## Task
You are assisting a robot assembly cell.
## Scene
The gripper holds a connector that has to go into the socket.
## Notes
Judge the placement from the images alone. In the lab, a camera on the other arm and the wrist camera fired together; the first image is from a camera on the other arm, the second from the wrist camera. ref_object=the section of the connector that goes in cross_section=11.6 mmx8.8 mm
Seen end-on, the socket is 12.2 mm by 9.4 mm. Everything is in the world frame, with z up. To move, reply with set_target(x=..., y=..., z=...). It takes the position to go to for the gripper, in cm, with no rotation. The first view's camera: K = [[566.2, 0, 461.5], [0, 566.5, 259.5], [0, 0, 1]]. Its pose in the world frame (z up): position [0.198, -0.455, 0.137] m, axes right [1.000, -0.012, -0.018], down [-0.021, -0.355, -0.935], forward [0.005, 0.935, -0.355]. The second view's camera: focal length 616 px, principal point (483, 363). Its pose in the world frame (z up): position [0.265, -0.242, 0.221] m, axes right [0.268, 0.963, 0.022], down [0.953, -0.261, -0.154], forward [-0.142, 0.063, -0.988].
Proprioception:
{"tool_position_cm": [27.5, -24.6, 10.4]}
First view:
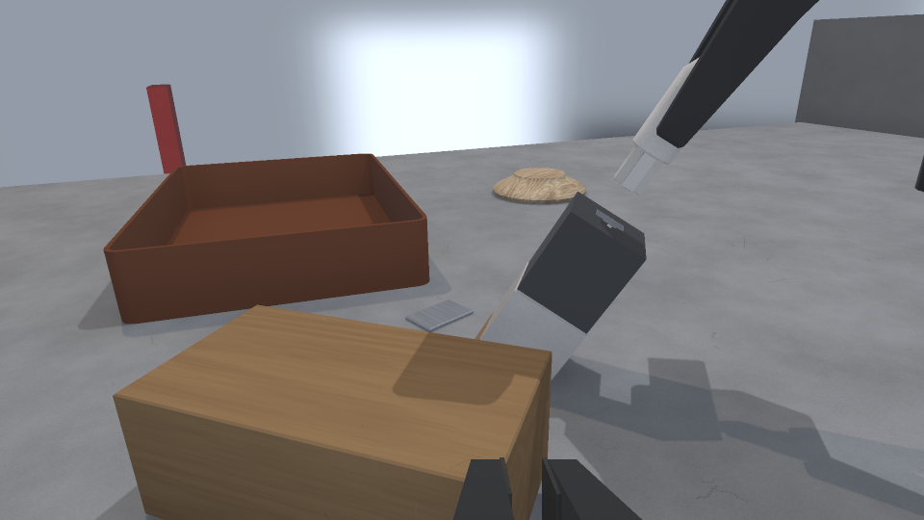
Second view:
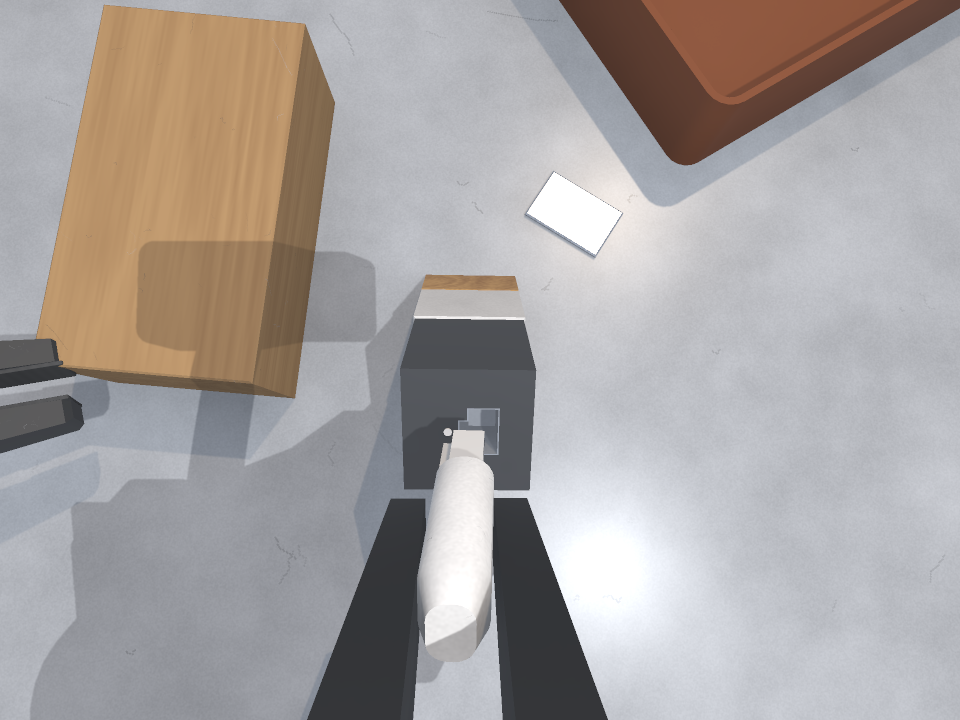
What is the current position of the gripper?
[27.5, -24.6, 10.4]
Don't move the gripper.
set_target(x=27.5, y=-24.6, z=10.4)
